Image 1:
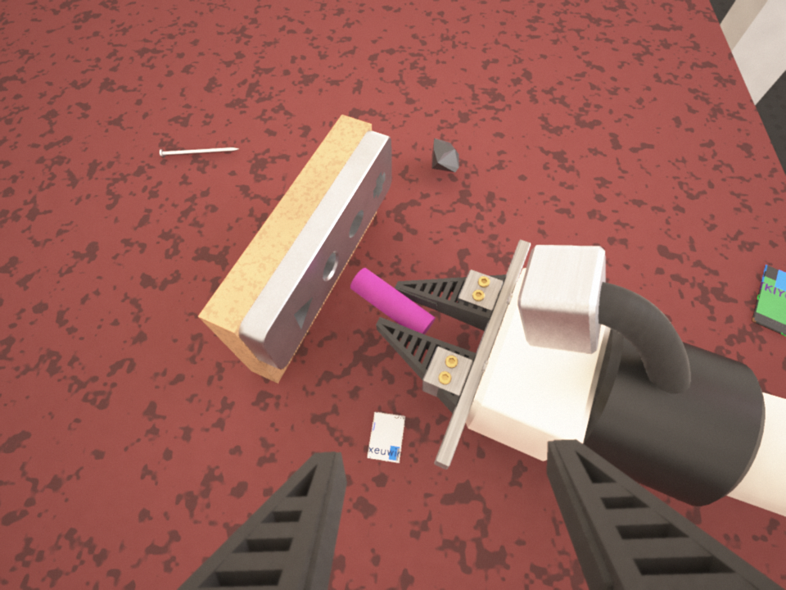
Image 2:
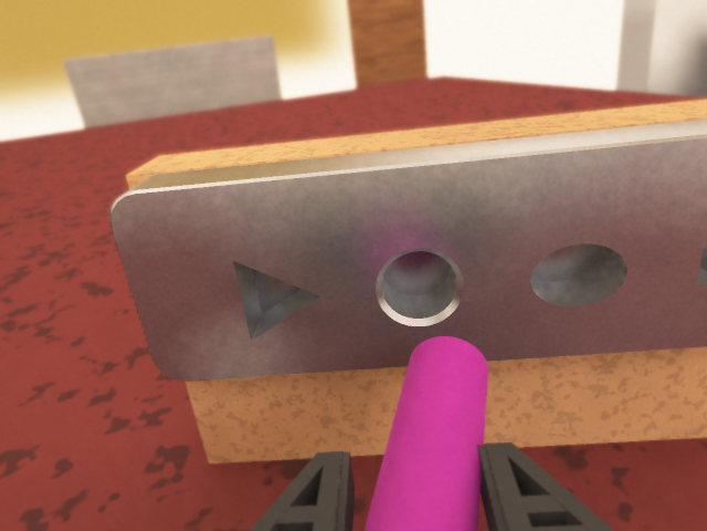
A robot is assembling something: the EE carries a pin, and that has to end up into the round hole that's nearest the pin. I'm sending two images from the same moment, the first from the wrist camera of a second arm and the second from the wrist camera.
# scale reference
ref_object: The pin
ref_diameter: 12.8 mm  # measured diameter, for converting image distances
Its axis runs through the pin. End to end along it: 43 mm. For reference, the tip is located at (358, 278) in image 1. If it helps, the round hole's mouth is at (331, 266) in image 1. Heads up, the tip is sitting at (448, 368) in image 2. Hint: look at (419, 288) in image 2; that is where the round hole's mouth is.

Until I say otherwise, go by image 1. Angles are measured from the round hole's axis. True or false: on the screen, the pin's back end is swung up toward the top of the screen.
False
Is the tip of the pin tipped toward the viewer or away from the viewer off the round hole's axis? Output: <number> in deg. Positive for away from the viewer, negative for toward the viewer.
+2
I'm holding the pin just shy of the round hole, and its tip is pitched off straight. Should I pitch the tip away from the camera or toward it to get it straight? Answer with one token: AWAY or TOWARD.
TOWARD
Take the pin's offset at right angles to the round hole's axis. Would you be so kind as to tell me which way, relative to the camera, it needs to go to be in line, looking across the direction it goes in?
Toward the camera
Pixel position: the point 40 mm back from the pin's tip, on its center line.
(422, 325)
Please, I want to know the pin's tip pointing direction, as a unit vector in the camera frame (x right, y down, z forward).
[-0.79, -0.57, 0.22]
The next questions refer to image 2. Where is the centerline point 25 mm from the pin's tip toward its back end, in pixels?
(426, 497)
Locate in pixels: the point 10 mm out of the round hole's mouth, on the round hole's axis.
(423, 316)
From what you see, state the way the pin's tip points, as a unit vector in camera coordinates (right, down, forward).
[0.26, -0.48, 0.84]
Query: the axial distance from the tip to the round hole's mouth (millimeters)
12.5 mm
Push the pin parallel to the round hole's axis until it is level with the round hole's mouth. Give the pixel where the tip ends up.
(440, 328)
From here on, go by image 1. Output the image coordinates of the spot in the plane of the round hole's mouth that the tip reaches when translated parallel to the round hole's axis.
(336, 269)
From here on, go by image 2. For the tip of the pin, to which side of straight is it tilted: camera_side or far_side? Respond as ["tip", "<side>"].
["tip", "camera_side"]
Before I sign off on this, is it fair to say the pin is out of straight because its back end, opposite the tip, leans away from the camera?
Yes
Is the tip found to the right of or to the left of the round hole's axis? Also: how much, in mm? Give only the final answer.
right, 2.3 mm
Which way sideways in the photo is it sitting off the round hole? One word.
right
